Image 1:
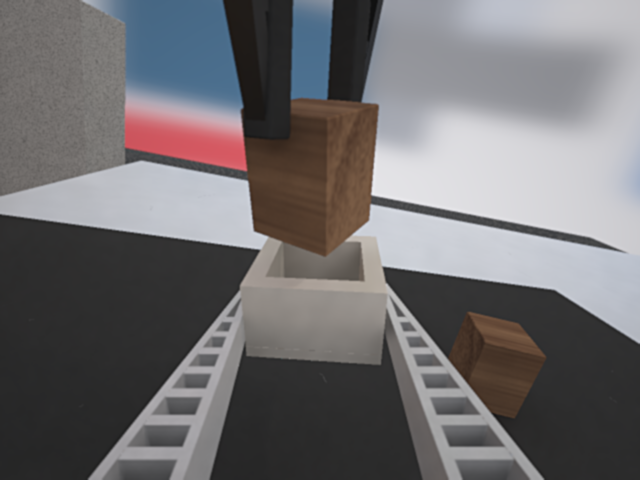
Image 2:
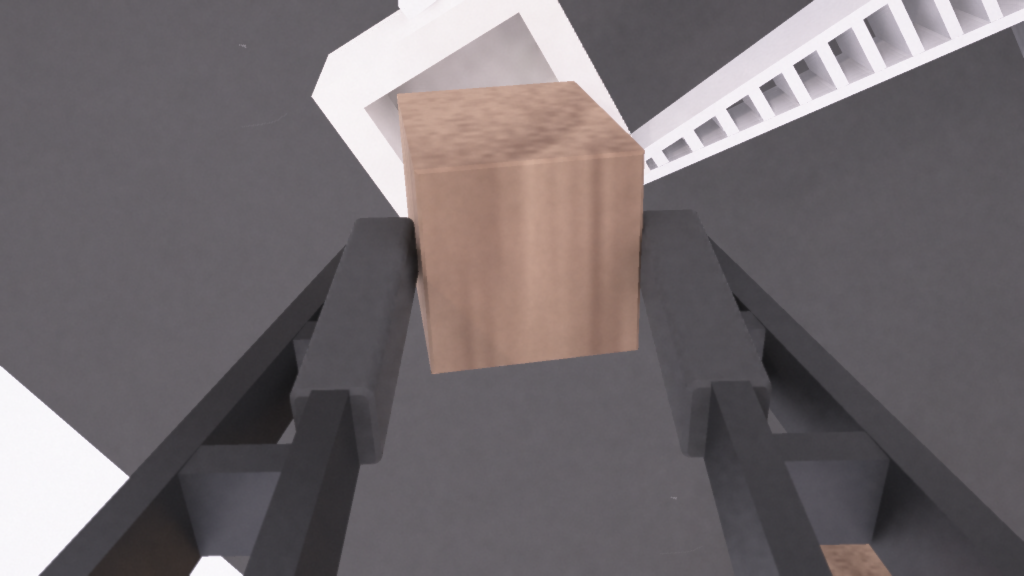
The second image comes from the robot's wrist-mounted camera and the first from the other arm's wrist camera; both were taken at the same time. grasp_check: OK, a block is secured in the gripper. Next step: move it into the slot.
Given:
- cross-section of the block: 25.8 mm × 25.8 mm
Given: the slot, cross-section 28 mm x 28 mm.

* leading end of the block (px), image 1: x=313, y=226
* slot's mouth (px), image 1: x=318, y=257
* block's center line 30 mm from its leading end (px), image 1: x=312, y=126
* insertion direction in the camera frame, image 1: [0.00, 0.92, 0.39]
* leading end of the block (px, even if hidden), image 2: x=490, y=171
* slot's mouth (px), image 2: x=487, y=135
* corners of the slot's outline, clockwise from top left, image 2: x=363, y=107, x=518, y=12, x=605, y=161, x=459, y=243
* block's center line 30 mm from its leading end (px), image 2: x=526, y=250
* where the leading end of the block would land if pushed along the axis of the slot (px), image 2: x=487, y=148
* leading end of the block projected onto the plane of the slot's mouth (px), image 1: x=313, y=255
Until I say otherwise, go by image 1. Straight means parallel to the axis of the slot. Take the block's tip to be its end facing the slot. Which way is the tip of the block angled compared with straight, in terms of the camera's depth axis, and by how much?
Away from the camera, 7°
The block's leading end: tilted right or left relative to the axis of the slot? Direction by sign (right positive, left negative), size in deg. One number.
0
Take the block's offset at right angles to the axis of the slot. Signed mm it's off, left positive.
1.7 mm
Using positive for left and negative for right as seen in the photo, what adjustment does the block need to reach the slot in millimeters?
-1.7 mm
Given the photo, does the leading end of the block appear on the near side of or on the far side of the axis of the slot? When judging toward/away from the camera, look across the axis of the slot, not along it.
far side
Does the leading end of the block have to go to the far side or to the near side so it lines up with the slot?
near side
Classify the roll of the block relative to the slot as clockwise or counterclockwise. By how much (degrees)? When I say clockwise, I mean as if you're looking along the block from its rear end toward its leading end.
clockwise, 29°
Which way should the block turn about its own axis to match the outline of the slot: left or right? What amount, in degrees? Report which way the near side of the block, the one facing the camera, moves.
right, 29°
